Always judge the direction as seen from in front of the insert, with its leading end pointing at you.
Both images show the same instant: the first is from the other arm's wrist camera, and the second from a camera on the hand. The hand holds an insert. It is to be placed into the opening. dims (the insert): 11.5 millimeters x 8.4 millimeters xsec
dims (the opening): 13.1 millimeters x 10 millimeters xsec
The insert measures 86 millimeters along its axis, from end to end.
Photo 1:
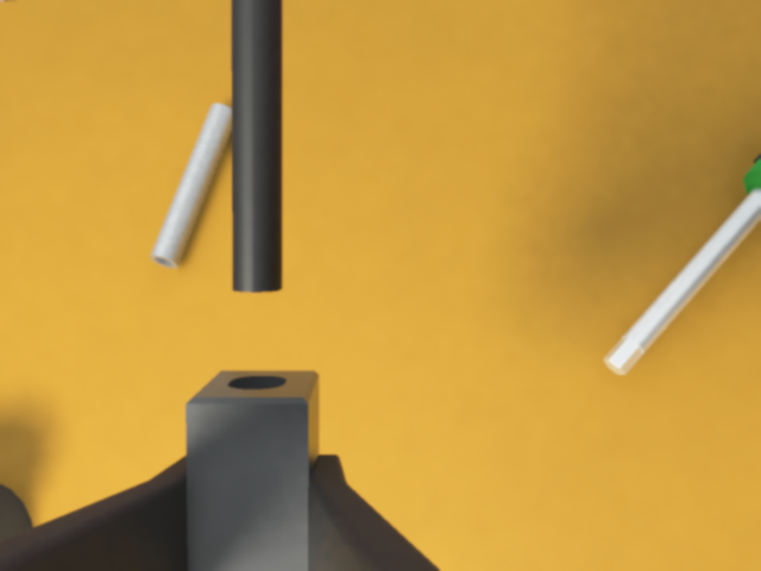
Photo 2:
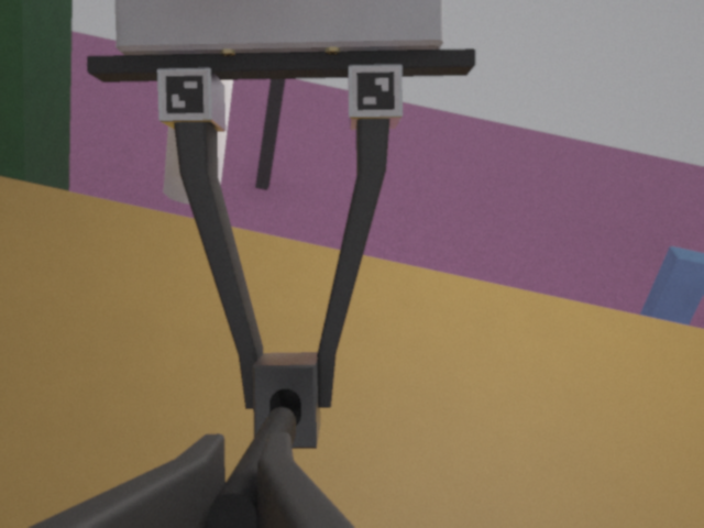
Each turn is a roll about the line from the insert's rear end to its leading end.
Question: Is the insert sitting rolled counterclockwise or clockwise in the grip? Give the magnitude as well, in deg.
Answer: 0.0 degrees
